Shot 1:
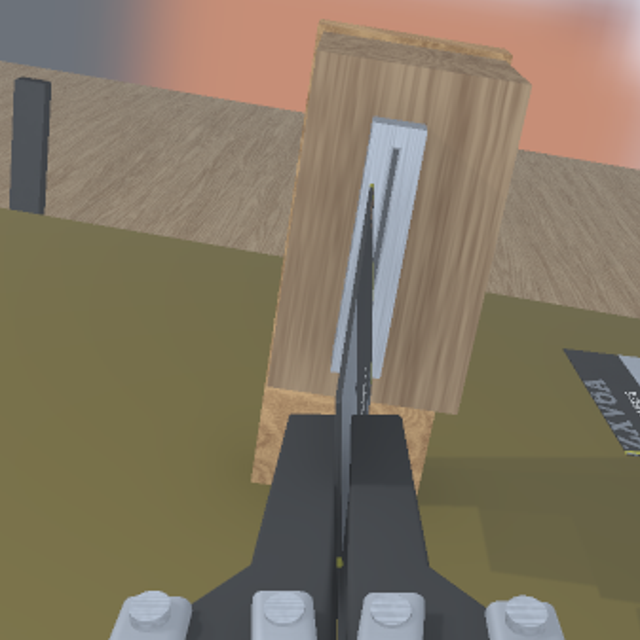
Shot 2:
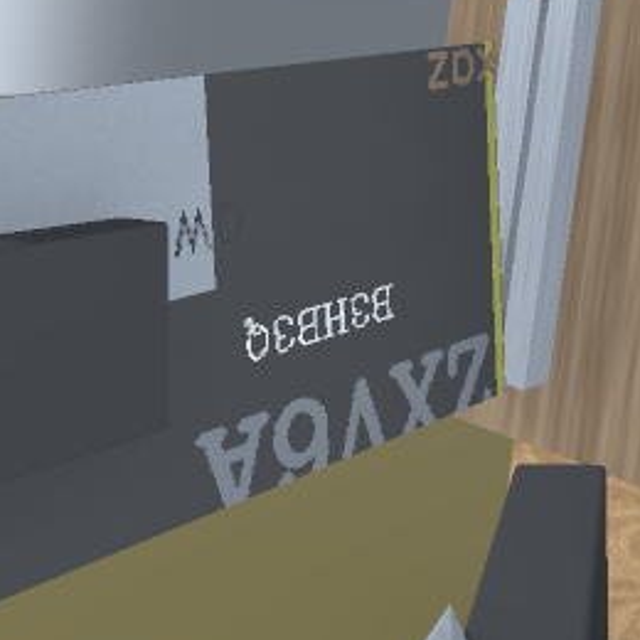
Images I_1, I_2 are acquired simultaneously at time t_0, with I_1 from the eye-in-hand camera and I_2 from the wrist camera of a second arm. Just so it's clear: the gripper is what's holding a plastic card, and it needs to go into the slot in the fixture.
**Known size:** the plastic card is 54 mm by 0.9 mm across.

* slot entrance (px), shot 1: (376,256)
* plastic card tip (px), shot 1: (371,287)
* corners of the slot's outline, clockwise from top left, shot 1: (392,153), (398,154), (362,352), (356,352)
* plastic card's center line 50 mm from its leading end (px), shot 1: (356,410)
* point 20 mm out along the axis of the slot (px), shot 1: (378,290)
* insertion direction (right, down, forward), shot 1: [0.02, -0.30, 0.95]
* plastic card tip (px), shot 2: (498,218)
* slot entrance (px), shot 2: (518,173)
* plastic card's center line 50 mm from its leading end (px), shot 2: (241,286)
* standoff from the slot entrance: 3.4 mm
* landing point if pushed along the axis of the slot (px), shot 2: (511,216)
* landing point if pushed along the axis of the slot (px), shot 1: (370,282)
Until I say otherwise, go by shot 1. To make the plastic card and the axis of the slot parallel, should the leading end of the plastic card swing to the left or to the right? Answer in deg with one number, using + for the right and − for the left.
-4
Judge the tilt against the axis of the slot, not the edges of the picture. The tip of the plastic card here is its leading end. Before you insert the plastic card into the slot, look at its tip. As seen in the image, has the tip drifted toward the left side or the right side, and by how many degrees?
The right side, 4 degrees
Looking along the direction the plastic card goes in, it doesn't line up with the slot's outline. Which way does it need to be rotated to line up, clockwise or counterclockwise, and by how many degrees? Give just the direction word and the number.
clockwise 9
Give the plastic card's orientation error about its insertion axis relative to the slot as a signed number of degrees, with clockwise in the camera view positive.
-9°
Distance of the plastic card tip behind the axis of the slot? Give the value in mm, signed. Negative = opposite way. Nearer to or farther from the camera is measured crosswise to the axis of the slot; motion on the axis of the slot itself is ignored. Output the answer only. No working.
6.7
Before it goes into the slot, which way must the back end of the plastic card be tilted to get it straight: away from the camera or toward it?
The back end must be tilted 4° toward the camera.
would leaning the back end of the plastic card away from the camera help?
no
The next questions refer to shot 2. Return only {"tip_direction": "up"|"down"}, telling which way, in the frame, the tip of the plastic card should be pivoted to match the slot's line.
{"tip_direction": "down"}
